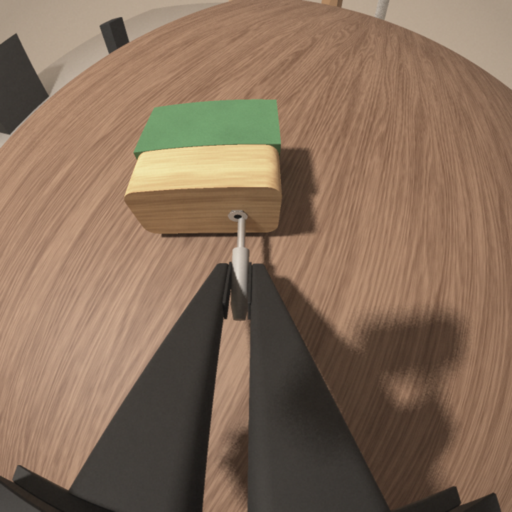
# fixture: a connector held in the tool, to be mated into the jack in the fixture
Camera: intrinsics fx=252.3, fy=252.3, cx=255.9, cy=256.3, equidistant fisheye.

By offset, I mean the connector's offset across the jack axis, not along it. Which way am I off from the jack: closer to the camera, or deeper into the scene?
Deeper into the scene.

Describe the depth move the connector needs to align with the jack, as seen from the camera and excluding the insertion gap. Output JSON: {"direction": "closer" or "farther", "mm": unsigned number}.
{"direction": "closer", "mm": 1.9}

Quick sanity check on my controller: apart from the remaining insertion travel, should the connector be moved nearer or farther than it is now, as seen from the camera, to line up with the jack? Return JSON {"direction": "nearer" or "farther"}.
{"direction": "nearer"}

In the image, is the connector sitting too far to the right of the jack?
Yes

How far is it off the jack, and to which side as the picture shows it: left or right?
2.2 mm to the right

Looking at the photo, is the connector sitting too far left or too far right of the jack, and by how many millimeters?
Too far right, 2.2 mm
